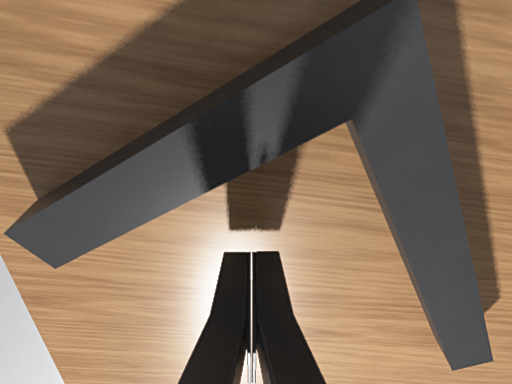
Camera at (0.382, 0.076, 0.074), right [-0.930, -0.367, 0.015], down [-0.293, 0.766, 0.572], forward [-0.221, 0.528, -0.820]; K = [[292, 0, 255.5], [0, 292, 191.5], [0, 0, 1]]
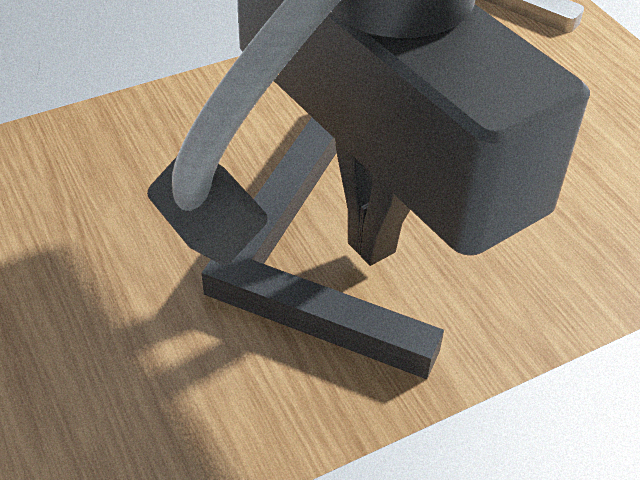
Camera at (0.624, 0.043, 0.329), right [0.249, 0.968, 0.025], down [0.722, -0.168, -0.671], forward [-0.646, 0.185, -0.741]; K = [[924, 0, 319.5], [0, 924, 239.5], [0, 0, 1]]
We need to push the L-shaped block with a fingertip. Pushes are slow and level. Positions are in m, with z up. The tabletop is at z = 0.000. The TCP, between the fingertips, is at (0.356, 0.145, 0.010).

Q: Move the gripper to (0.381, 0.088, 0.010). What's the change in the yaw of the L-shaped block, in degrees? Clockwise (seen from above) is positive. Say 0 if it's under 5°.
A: 17
